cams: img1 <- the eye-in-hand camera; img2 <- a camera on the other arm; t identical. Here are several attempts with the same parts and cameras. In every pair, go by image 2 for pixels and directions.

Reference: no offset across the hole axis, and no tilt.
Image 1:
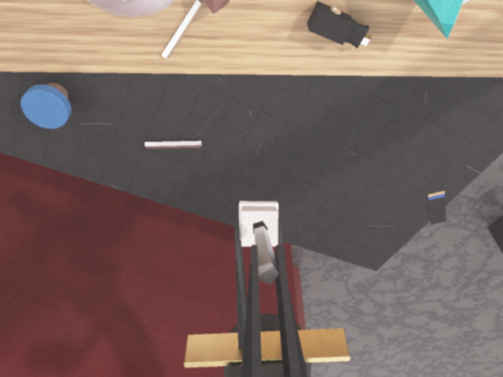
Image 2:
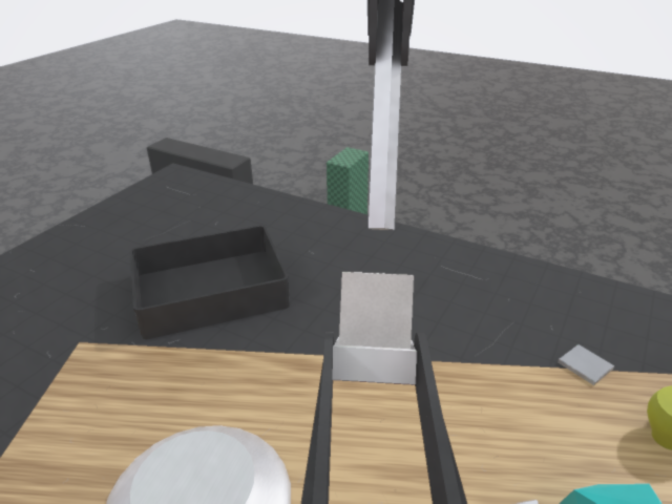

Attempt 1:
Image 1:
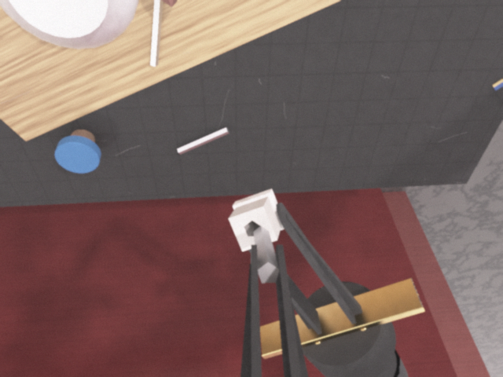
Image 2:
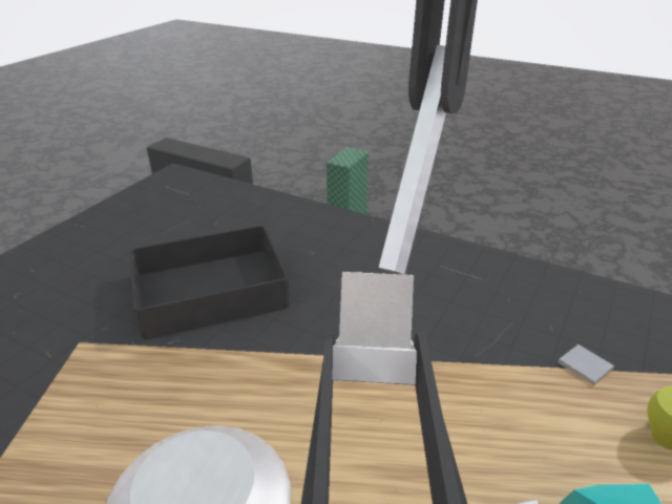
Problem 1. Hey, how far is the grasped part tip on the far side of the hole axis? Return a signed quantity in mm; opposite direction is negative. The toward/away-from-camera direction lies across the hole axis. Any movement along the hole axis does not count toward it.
-3.3

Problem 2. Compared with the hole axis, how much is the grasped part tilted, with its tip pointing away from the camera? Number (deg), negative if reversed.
-4

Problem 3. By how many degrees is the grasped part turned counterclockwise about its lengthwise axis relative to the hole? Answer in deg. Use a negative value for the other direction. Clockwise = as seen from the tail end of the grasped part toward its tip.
-1

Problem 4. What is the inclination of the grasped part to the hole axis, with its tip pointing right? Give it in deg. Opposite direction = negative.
-12
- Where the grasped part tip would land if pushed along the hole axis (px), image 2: (390, 274)
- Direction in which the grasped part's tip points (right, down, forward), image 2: [-0.26, 0.96, -0.08]

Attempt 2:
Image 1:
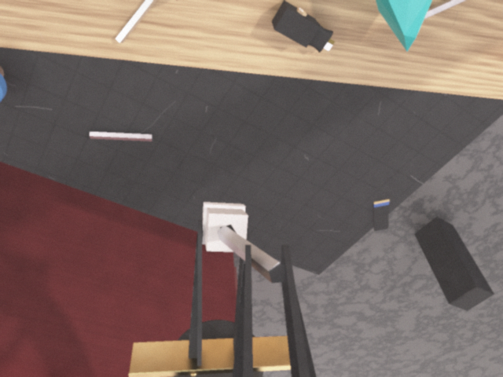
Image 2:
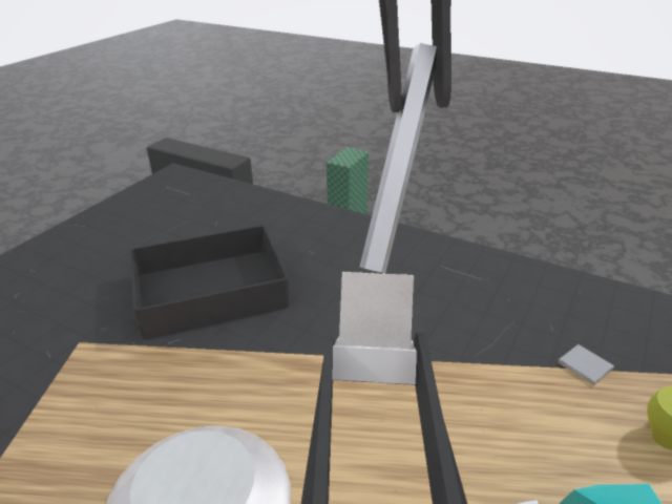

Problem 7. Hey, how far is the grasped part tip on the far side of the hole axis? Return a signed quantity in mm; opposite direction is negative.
0.1

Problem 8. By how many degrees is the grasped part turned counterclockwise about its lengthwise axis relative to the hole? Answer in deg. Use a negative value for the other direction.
21

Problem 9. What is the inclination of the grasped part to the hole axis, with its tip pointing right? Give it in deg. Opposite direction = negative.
-11
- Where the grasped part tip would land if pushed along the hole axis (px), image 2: (372, 273)
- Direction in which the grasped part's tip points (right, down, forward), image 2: [-0.24, 0.97, -0.01]
